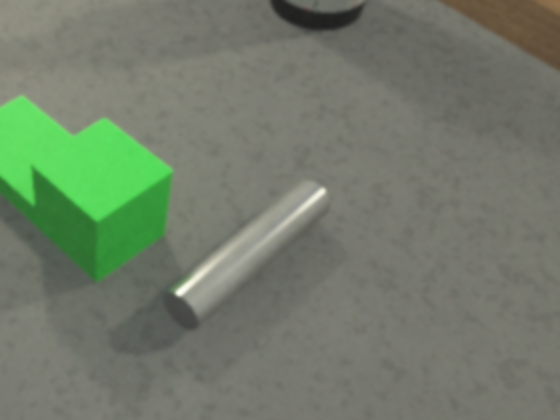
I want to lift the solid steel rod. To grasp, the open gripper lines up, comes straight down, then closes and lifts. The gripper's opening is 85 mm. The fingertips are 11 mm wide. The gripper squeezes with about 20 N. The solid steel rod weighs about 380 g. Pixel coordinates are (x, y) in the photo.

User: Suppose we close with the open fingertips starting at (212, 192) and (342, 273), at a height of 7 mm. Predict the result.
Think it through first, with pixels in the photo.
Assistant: Way in: clear.
The fingers overlap it by 17 mm from their tips.
Width at the pads: 23 mm
Once gripped, the pads press on it head-on.
Weight: about 380 g
Center of mass: (249, 251), 24 mm horizontally from the middle of where it's gripped
The pads can hold that.
Answer: It's held firmly, and lifts cleanly.
